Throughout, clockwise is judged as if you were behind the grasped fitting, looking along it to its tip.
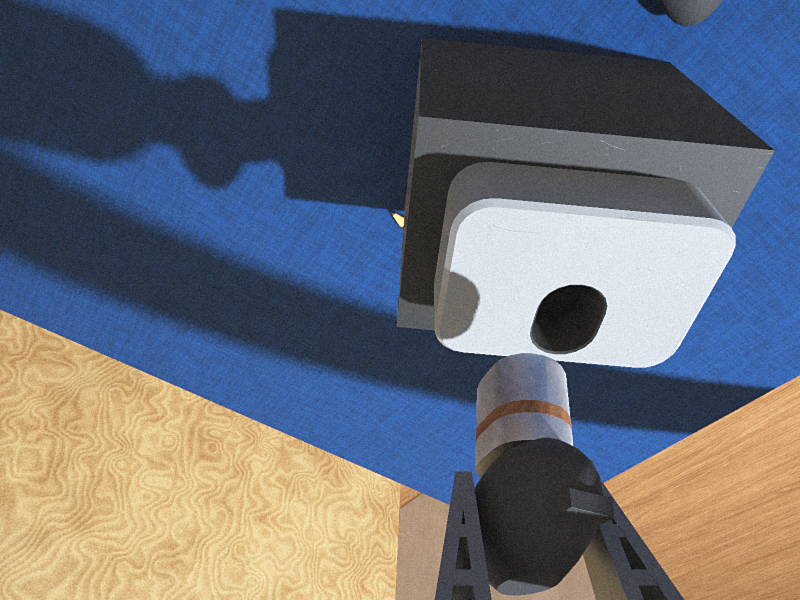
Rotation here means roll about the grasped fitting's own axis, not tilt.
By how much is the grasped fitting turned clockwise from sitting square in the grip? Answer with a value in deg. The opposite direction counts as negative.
17
